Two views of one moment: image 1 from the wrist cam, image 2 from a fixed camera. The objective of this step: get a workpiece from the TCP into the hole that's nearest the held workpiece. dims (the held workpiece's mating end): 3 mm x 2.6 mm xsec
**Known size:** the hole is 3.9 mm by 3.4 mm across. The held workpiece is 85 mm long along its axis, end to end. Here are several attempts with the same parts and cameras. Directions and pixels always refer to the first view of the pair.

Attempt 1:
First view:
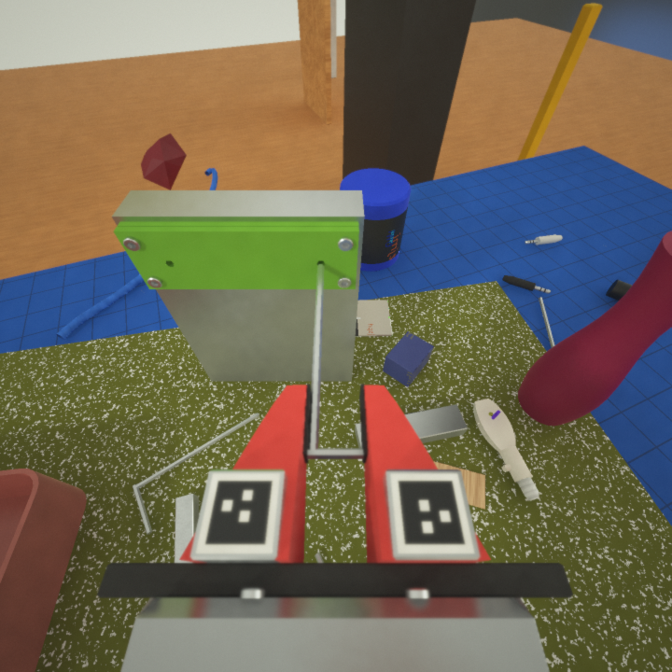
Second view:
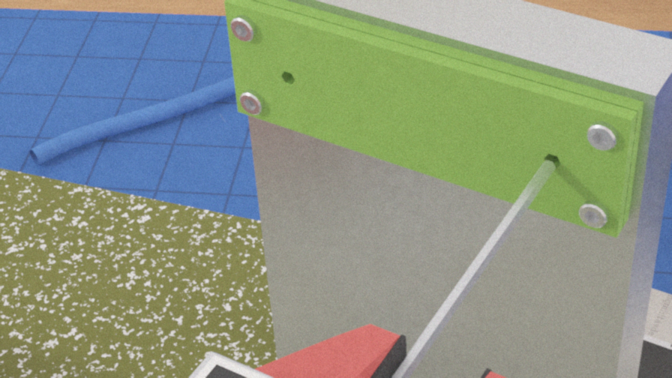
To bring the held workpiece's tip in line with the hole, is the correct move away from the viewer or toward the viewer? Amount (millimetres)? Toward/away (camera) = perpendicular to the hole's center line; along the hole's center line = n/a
0 mm
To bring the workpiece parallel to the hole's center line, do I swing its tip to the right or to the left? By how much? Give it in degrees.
0°
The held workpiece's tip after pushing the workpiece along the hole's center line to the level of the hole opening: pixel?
[320, 264]

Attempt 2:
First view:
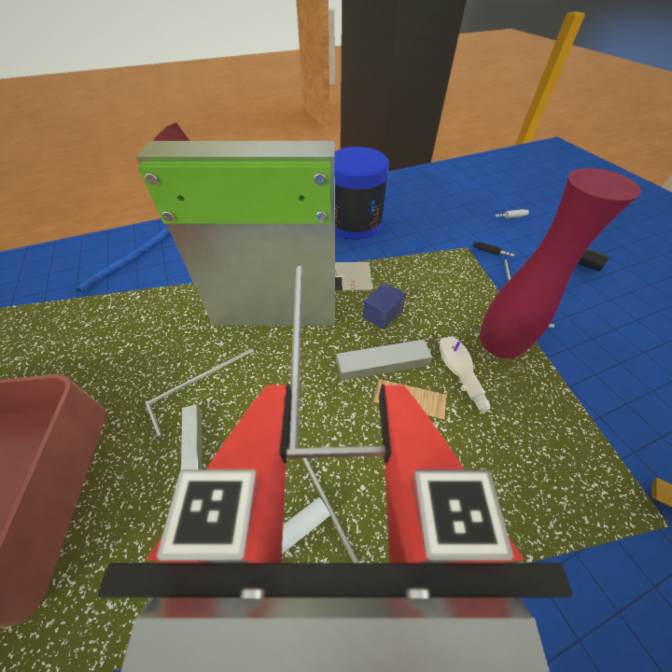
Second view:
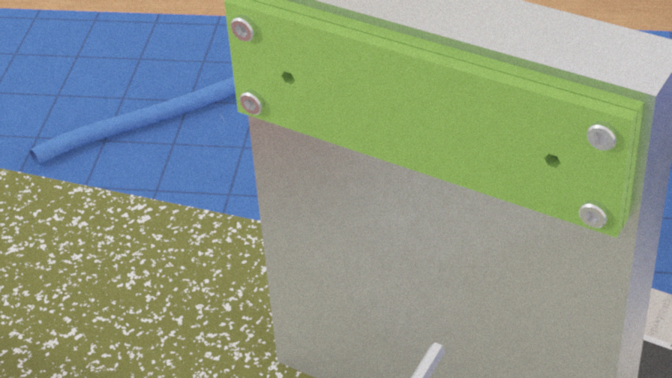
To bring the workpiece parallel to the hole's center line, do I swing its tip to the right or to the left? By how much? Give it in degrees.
right, 3°
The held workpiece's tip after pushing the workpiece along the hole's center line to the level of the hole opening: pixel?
[306, 198]
